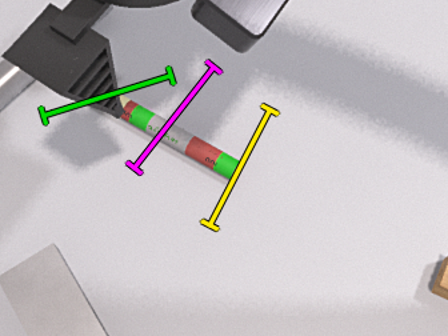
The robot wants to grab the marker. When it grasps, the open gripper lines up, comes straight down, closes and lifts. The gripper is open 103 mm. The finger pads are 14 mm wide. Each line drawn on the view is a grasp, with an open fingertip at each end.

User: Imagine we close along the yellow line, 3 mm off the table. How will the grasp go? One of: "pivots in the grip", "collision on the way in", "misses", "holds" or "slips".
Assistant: holds
